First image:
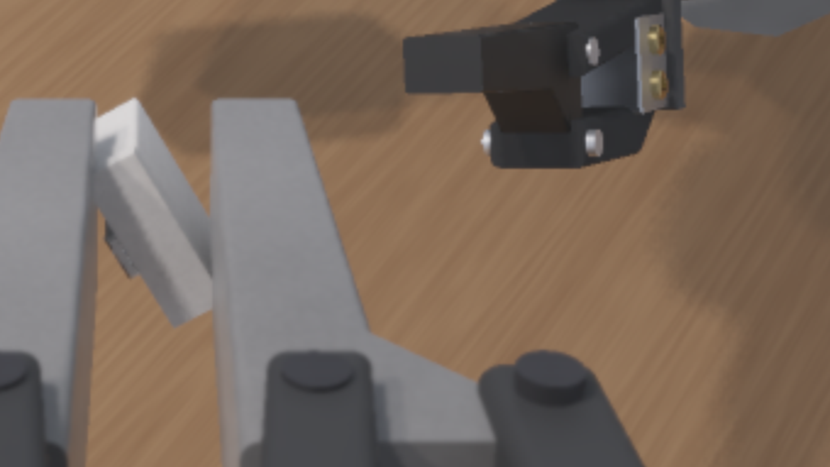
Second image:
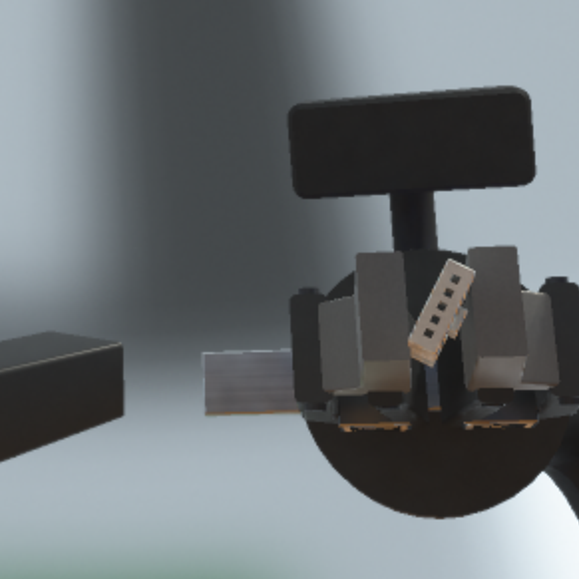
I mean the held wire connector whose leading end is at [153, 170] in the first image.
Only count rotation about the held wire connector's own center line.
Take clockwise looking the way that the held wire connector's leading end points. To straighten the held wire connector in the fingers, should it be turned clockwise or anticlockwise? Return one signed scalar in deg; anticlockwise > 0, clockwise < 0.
-30
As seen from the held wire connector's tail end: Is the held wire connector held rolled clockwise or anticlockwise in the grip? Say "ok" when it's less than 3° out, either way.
anticlockwise
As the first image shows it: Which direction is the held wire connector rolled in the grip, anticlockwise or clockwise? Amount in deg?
anticlockwise, 30°
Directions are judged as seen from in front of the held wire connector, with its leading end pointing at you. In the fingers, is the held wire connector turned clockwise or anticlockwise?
clockwise
